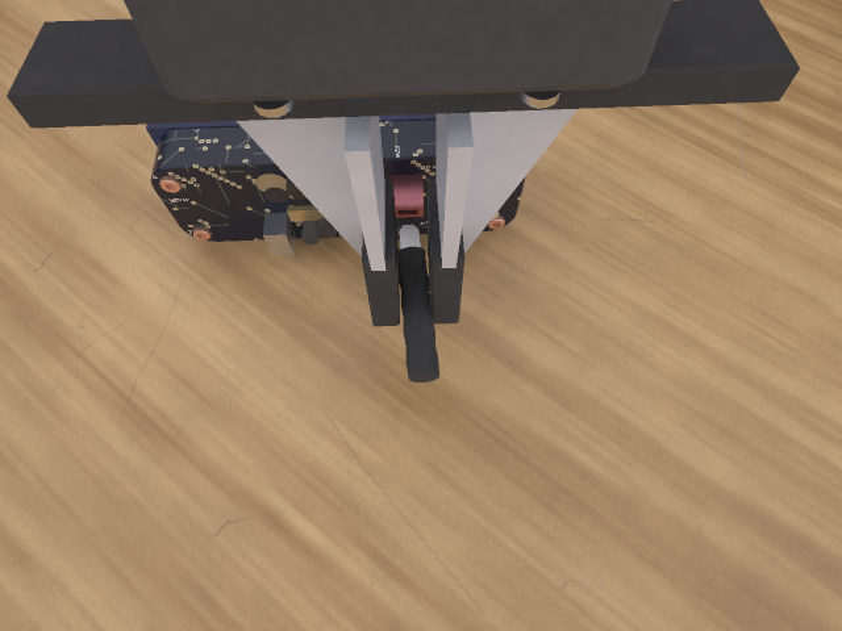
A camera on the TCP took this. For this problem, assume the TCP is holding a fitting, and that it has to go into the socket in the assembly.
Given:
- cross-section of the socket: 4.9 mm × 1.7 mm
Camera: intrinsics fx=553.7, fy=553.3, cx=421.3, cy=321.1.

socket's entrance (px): [407, 212]
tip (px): [408, 225]
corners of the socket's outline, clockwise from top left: [397, 210], [417, 209], [417, 214], [397, 214]
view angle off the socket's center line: 54°
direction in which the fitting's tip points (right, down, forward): [-0.09, -0.85, 0.53]
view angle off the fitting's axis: 48°
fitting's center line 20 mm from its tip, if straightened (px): [411, 299]
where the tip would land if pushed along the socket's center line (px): [408, 216]

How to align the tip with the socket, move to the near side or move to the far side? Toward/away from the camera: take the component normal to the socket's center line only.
near side

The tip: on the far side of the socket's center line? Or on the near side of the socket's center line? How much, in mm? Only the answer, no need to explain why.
far side, 2 mm

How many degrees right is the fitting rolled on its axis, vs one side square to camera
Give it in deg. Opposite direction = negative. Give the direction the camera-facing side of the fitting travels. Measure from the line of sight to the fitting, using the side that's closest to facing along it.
2

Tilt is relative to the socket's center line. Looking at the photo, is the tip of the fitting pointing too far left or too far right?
It's pointing too far left.

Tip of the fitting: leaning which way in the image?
Left

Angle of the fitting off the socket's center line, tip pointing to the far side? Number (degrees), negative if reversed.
7

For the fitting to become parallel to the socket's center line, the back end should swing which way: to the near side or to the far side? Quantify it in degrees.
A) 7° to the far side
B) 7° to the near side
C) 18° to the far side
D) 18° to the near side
A
